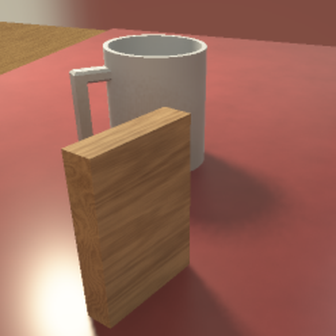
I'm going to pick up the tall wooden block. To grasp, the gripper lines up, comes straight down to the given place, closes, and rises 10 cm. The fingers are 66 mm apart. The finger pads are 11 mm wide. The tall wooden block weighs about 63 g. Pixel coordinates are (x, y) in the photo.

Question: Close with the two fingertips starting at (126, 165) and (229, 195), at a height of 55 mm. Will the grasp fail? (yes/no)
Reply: no
